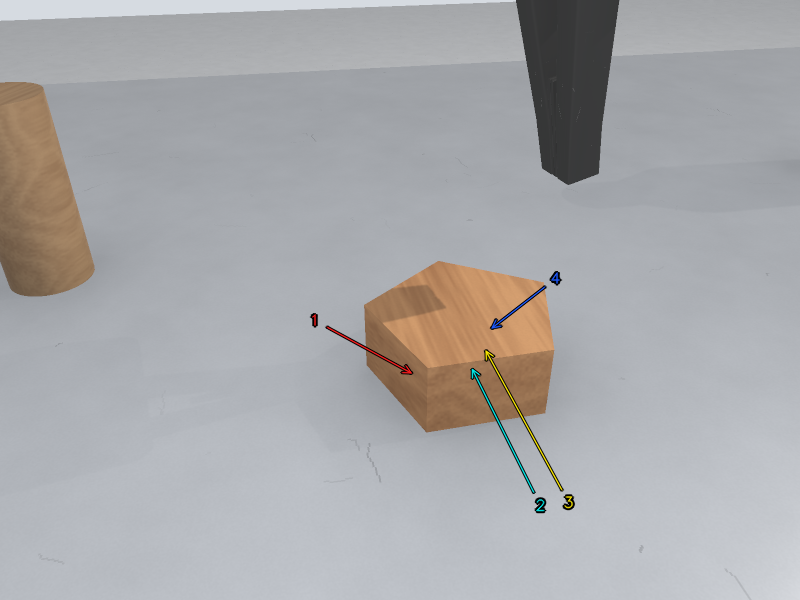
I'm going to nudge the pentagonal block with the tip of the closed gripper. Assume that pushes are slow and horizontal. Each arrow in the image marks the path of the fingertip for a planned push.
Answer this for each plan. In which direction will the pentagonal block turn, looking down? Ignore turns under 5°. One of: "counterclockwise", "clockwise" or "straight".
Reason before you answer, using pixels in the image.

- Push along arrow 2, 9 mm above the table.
Center of mass: [463, 340]
Path: [533, 492] to [472, 369]
The line of the push goes through the center of mass.
That leaves almost no lever to turn it.
Answer: straight
